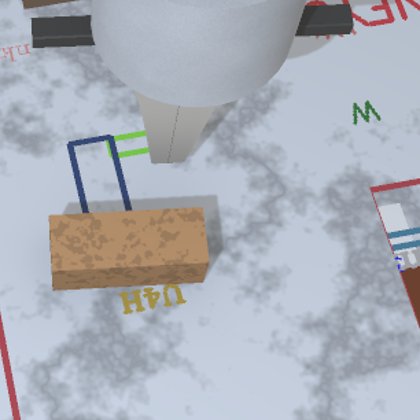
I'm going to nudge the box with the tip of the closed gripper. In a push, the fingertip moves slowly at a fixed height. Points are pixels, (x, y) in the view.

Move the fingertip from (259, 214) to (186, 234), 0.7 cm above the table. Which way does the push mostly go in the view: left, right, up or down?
left

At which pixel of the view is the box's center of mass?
(126, 249)

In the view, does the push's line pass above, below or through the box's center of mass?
Through it

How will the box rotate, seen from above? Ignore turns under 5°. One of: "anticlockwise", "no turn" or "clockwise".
no turn
